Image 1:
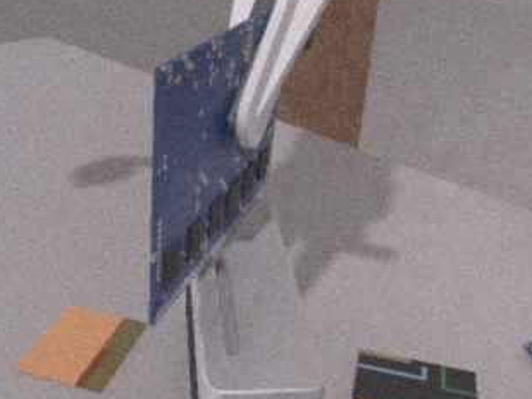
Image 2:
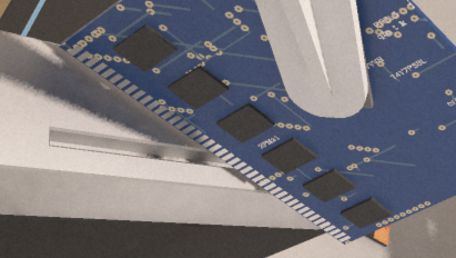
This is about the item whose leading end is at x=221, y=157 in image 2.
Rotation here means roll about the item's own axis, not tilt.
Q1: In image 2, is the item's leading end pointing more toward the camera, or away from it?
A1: away
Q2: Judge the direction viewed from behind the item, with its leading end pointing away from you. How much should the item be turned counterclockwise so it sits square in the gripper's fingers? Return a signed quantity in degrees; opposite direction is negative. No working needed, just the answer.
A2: 0
